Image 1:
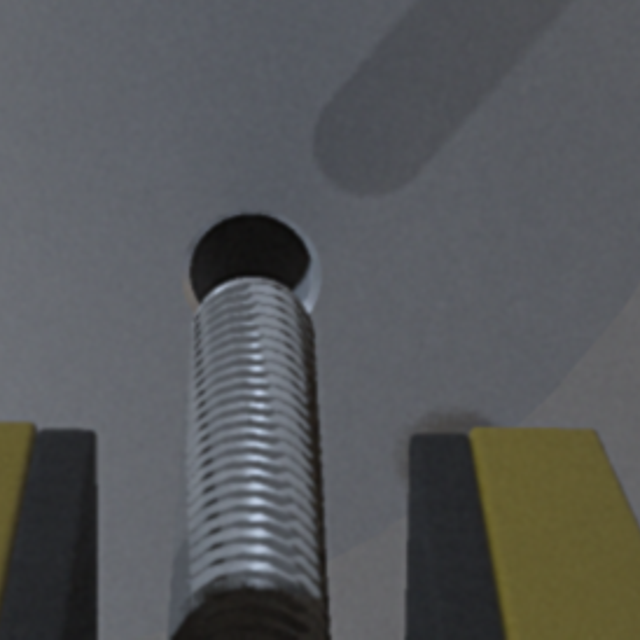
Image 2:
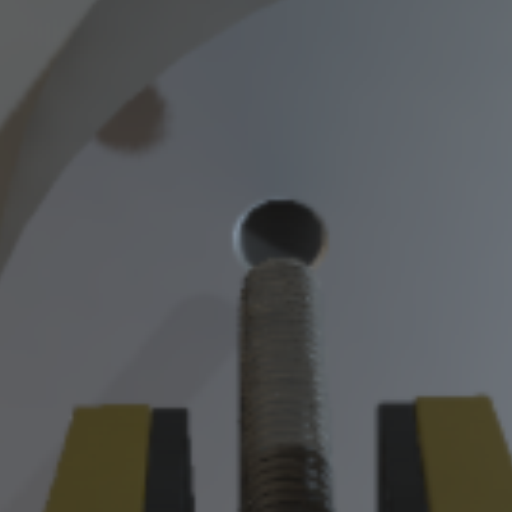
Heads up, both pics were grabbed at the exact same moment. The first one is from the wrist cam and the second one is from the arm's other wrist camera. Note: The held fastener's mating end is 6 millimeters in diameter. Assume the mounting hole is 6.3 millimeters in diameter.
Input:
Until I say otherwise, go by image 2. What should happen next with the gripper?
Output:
It's lined up and straight, so slide it straight in.
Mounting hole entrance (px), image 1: [251, 275]
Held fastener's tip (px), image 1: [252, 333]
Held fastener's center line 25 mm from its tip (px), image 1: [249, 617]
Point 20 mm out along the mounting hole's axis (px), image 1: [248, 461]
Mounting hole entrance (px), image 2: [280, 241]
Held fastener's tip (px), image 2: [281, 292]
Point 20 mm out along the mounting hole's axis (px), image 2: [285, 390]
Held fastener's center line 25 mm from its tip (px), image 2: [286, 503]
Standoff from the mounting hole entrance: 7 mm
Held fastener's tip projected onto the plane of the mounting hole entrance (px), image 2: [279, 242]
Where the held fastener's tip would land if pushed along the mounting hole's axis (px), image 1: [252, 274]
